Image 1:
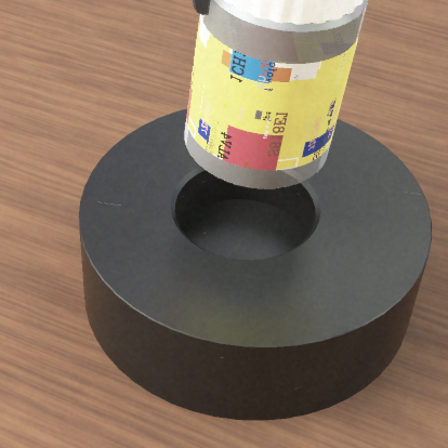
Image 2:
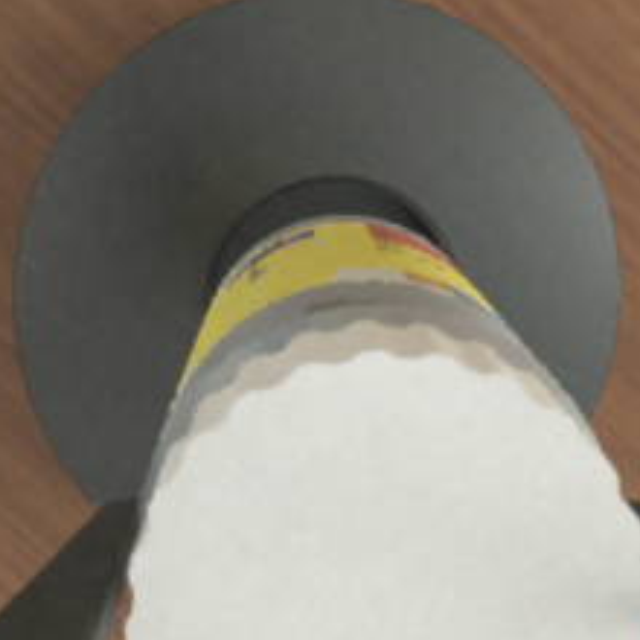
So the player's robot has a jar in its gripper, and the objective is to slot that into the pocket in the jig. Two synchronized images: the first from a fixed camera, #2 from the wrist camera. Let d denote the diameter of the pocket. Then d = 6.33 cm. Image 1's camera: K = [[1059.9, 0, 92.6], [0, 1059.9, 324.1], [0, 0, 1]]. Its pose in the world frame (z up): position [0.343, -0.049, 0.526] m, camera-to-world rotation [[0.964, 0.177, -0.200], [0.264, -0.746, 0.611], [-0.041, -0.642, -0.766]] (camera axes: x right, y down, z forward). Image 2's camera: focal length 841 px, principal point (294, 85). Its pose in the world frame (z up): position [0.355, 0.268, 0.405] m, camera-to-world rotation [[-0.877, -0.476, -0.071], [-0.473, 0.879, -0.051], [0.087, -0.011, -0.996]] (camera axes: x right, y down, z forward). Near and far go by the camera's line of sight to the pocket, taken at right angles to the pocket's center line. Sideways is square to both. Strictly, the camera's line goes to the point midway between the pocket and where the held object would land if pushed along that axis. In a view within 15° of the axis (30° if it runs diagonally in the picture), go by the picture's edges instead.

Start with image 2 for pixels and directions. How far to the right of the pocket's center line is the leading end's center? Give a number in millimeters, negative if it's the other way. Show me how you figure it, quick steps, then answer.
Leading end at (343, 355), pocket at (335, 306)
Gap along the axis ≈ 33.6 mm
Pushed straight in, it lands at (324, 314)
Its miss has a component of 13.1 px left
Scale that way ≈ 3.92 px/mm
Offset = 13.1 / 3.92 = 3.3 mm
Final answer: -3.3
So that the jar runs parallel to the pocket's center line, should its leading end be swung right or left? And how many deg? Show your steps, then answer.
Leading end at (343, 355)
50 mm back along its center line: (362, 457)
If it were straight, that would be at (390, 453)
The difference has a component of 26.4 px left
At about 6.43 px/mm, that's 26.4 / 6.43 = 4.1 mm
Its back end leans asin(4.1 / 50) = 5° that way, so its leading end points right
Final answer: left, 5 degrees
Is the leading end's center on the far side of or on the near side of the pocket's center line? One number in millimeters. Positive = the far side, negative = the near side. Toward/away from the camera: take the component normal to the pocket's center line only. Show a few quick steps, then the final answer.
Image 2: leading end at (343, 355), pocket at (335, 306)
Image 1: leading end at (255, 144), pocket at (245, 206)
Let g be the gap along the axis, d the offset away from image 2's camera, and s the offset to the right in image 2
s ≈ -3.3 mm
In image 2 it looks 9.7 mm out along the axis: 0.28 g + 0.96 d + 0.03 s = 9.7
In image 1 it looks 26.4 mm out along the axis: 0.73 g + 0.45 d - 0.52 s = 26.4
Solving: g = 33.6 mm, d = 0.4 mm
Final answer: 0.4
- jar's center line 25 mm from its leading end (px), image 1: (264, 96)
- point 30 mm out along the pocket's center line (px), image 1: (250, 155)
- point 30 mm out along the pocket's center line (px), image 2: (353, 340)
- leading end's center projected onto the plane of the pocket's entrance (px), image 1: (249, 202)
